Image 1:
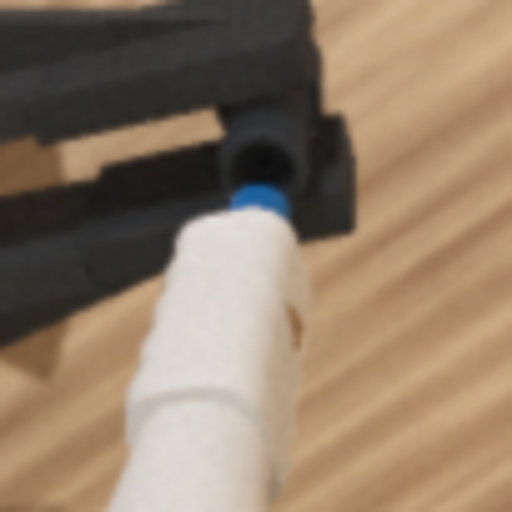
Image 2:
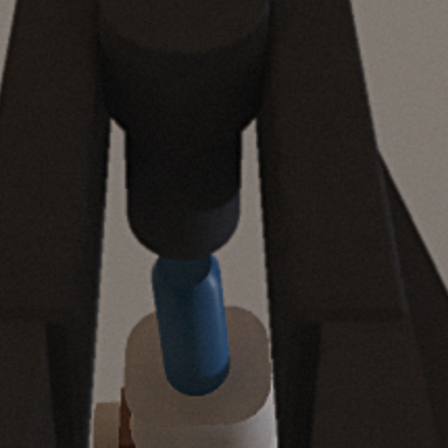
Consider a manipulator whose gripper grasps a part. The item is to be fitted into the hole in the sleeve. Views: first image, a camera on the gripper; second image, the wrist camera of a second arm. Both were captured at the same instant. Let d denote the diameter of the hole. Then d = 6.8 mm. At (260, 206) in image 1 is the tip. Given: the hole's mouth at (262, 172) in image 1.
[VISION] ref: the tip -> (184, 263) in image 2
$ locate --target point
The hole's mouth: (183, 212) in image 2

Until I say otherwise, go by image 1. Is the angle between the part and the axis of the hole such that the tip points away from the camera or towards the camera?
Away
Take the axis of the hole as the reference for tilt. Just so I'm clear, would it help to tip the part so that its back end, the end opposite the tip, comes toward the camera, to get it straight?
No
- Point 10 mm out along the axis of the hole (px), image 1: (257, 226)
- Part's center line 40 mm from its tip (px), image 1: (200, 467)
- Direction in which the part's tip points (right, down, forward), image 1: [0.10, -0.39, 0.92]
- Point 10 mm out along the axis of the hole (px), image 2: (183, 289)
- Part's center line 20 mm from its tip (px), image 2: (203, 409)
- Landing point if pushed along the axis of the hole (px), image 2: (184, 210)
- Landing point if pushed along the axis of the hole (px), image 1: (264, 171)
